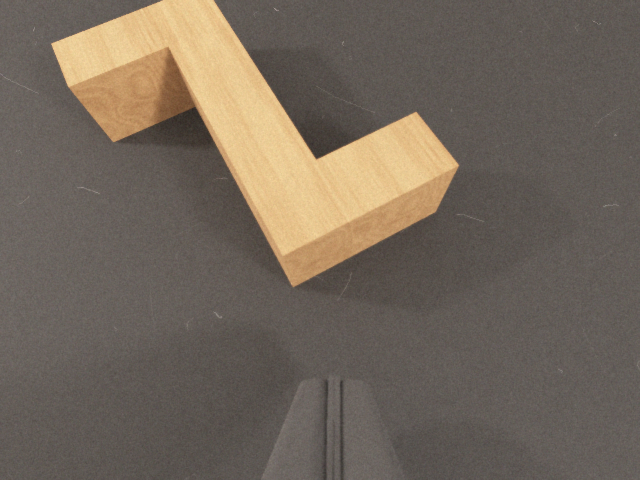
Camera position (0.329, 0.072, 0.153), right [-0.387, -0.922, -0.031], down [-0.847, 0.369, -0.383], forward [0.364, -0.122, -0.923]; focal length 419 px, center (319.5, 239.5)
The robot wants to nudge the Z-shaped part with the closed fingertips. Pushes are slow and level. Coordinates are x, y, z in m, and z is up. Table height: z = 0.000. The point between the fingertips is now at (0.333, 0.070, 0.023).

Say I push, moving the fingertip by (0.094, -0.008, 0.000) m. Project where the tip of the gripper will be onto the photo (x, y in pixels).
(252, 139)

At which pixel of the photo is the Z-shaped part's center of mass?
(246, 129)

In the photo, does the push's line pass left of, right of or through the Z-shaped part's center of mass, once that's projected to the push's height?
Through it

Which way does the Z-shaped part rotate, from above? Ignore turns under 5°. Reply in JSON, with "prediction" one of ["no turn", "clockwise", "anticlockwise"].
{"prediction": "no turn"}

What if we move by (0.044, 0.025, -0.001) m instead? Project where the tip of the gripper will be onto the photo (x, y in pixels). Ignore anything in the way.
(210, 292)
